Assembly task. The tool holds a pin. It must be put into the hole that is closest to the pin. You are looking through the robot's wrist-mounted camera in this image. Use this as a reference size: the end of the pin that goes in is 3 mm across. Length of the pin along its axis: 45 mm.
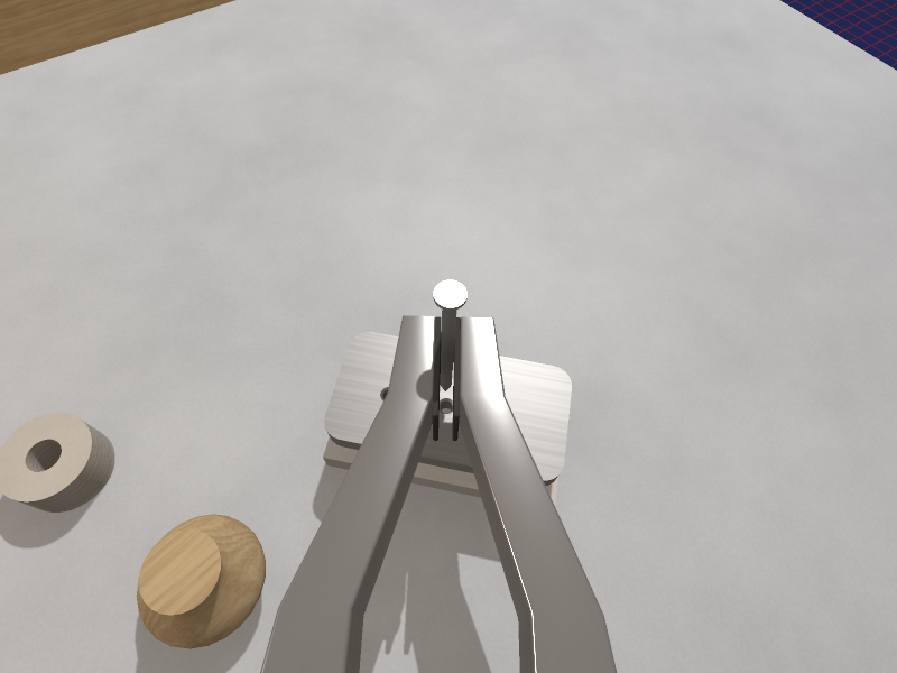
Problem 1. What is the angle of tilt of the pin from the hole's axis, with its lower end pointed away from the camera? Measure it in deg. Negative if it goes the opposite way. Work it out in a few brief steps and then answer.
Lower end at [445, 390]
30 mm back along its center line: [448, 332]
If it were straight, that would be at [447, 332]
The difference has a component of 0.5 px farther from the camera
At about 4.02 px/mm, that's 0.5 / 4.02 = 0.1 mm
Its tail end leans asin(0.1 / 30) = 0° that way
So: 0
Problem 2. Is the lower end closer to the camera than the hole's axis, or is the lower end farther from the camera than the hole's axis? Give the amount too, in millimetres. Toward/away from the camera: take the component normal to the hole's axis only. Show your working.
Lower end at [445, 390], hole at [446, 406]
Gap along the axis ≈ 3.7 mm
Pushed straight in, it lands at [445, 396]
Its miss has a component of 9.3 px farther from the camera
Scale that way ≈ 3.48 px/mm
Offset = 9.3 / 3.48 = 2.7 mm
So: farther, 2.7 mm
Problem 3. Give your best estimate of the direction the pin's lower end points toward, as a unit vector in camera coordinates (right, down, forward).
[-0.02, 0.50, 0.86]
